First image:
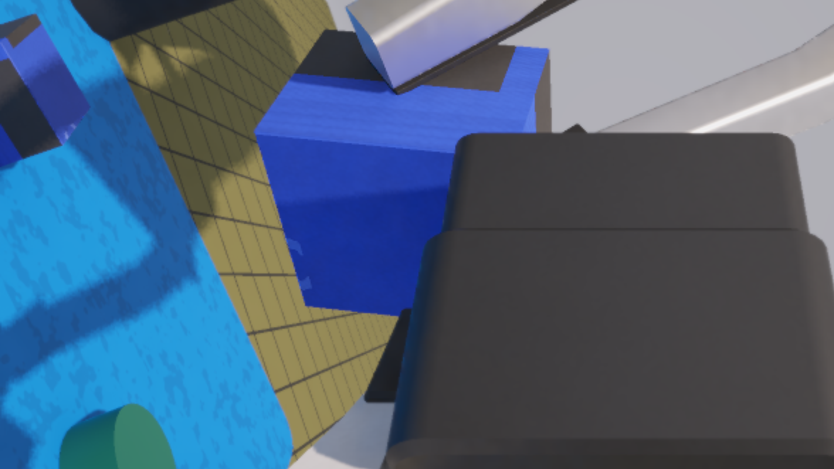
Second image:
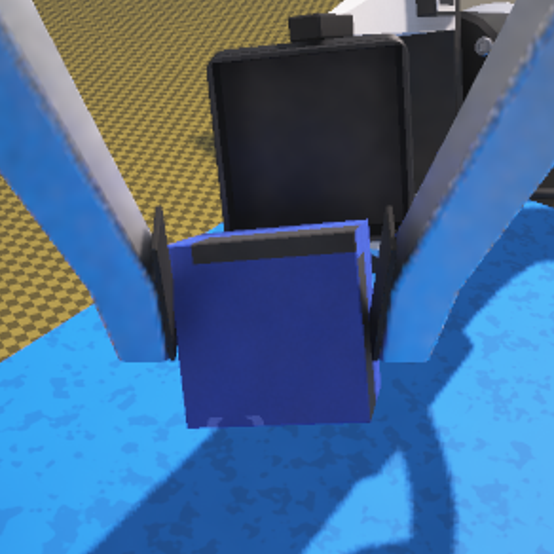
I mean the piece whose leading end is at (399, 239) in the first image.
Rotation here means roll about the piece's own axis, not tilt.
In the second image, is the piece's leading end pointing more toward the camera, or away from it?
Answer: away

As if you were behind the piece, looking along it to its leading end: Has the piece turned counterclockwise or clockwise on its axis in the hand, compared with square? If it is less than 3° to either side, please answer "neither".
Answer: counterclockwise
